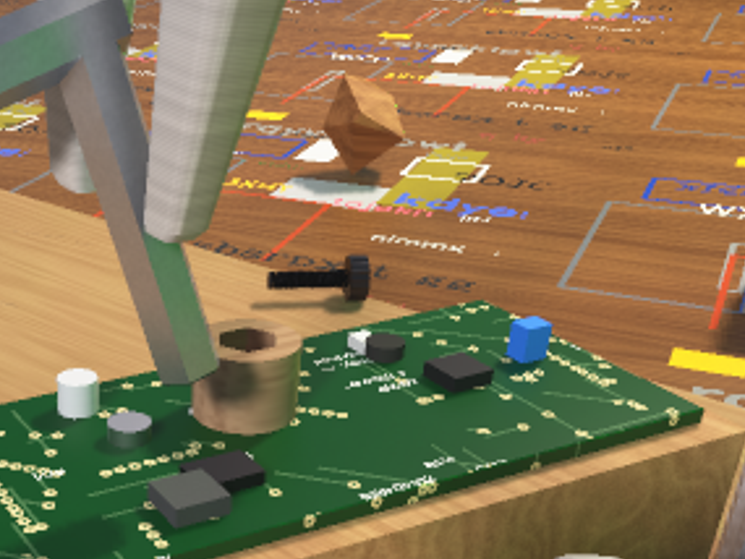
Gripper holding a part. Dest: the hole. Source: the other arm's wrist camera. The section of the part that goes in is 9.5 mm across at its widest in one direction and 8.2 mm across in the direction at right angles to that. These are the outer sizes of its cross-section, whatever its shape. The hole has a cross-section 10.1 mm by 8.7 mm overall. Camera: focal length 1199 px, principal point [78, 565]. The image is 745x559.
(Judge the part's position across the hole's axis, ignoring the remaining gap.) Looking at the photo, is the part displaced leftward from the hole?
Yes
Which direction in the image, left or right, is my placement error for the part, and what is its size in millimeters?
Left, 8.2 mm
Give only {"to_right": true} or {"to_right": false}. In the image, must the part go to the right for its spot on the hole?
{"to_right": true}
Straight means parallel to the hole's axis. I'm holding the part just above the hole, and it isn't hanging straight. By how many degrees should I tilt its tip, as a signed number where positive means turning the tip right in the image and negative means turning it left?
-18.2°
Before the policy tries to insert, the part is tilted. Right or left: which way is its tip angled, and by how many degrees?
Right, 18.2 degrees
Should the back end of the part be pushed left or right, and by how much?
Right, 18.2°
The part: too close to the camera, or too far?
Too close
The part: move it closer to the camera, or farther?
Farther
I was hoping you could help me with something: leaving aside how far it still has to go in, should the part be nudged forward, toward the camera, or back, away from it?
back
